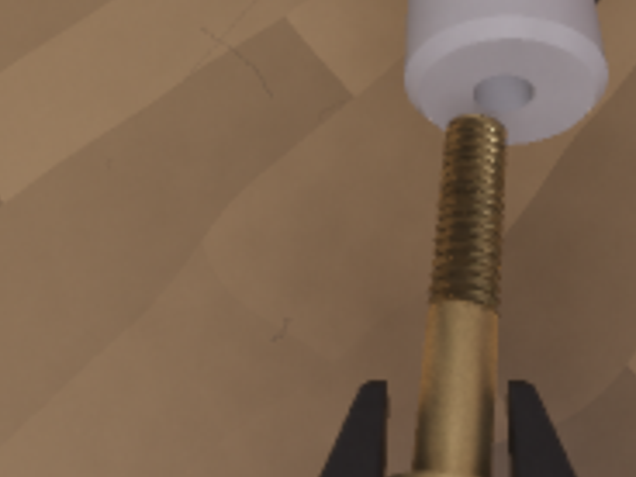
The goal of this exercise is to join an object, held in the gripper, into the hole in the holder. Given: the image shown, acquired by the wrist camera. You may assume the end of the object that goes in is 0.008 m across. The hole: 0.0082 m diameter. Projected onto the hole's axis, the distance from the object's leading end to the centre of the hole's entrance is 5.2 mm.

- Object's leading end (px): (476, 128)
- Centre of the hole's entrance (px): (503, 93)
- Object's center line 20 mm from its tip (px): (463, 303)
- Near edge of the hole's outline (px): (502, 74)
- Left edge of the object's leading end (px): (446, 126)
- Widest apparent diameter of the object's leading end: 60 px
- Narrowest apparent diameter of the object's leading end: 30 px
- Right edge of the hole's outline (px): (534, 92)
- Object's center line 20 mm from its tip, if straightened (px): (482, 299)
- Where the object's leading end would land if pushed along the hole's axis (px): (475, 92)
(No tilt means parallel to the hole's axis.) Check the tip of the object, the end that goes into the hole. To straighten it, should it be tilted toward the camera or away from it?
Away from it
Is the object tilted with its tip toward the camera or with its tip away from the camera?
It's tilted 3.6° with its tip toward the camera.
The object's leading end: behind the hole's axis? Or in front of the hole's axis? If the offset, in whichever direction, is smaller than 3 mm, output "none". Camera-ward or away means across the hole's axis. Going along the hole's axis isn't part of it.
none
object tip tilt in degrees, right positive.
6.1
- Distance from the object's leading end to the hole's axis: 0.0038 m
